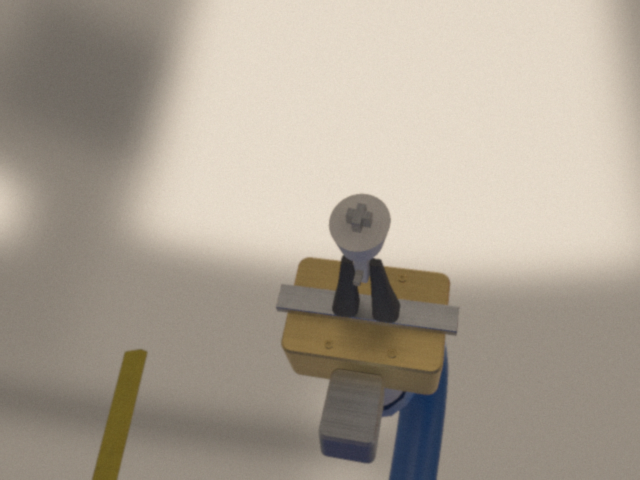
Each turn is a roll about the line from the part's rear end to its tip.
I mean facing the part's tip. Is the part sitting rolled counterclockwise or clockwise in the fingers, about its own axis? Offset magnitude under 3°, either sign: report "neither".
Clockwise

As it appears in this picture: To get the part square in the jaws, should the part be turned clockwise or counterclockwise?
Counterclockwise
